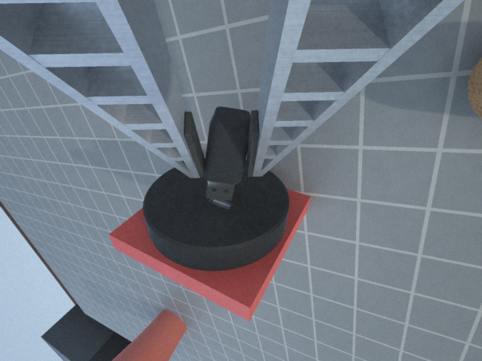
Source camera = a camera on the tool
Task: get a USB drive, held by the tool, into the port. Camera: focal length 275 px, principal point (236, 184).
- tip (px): (218, 196)
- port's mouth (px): (220, 202)
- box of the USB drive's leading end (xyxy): [205, 191, 231, 201]
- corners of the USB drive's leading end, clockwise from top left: (206, 191), (231, 194), (231, 201), (205, 198)
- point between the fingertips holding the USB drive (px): (226, 168)
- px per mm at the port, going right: 2.0
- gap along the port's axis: 8 mm
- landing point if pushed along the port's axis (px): (219, 208)
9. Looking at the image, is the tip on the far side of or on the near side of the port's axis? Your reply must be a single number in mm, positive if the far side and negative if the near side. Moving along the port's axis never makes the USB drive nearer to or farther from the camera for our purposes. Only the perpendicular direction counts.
-5
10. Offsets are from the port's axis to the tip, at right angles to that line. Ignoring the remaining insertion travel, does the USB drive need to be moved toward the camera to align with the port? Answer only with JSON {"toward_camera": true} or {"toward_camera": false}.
{"toward_camera": false}
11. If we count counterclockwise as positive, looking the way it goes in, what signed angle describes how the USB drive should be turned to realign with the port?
-30°
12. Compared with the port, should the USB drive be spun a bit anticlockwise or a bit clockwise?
clockwise
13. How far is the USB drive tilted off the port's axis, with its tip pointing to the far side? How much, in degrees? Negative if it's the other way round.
4
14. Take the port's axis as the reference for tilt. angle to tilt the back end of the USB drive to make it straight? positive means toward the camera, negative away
-4°
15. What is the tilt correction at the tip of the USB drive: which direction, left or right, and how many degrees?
Right, 9°
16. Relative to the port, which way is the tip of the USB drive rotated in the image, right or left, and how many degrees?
Left, 9 degrees
